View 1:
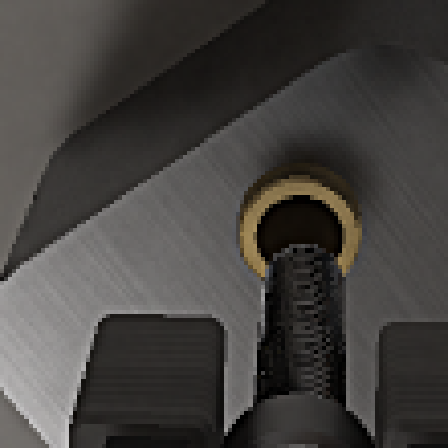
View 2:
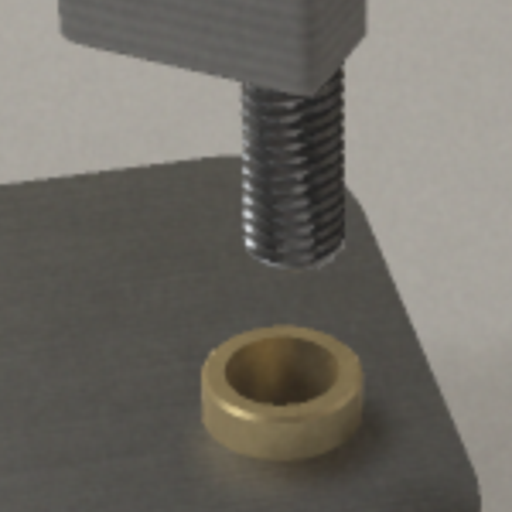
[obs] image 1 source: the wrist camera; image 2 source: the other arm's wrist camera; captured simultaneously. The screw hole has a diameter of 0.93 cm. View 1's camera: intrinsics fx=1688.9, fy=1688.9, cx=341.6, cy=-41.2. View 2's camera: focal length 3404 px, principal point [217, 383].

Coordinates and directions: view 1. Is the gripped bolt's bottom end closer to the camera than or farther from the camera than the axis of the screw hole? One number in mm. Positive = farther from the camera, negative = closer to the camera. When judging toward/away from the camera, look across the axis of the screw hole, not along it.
-1.6

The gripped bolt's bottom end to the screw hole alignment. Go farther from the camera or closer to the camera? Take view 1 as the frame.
Farther

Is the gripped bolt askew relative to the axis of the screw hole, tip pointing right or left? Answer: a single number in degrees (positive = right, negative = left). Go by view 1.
0

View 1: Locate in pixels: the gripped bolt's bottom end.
[303, 280]

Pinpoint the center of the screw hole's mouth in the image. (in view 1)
[299, 236]

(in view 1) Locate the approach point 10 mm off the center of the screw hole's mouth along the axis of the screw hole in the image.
[298, 280]

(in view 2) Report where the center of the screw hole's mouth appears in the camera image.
[282, 370]

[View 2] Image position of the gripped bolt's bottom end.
[294, 244]

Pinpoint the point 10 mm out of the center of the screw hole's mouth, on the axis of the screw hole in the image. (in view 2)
[280, 268]

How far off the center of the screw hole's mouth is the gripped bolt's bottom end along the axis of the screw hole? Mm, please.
13.1 mm

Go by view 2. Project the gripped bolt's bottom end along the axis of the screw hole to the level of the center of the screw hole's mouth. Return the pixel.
[297, 378]

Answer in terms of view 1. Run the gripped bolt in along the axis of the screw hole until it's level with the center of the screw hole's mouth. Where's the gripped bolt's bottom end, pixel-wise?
[305, 223]

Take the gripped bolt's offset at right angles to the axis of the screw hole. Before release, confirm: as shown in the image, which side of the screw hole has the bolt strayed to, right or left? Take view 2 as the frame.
Right

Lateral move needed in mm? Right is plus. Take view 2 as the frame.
-1.2 mm
